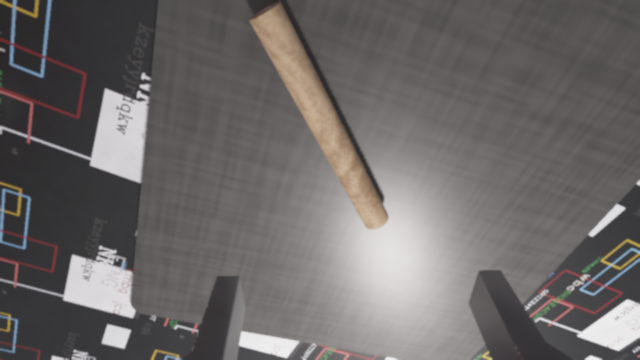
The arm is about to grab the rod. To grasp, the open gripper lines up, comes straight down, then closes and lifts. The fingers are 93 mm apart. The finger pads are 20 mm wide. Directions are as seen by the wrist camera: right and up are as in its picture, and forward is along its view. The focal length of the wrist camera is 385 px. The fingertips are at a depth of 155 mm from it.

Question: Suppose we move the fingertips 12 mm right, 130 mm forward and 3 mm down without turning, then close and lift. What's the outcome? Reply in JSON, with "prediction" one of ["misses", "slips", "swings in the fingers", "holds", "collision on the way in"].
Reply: {"prediction": "misses"}

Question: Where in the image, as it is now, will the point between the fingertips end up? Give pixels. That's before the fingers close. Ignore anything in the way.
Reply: (356, 243)

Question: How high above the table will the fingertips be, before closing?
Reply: 11 mm
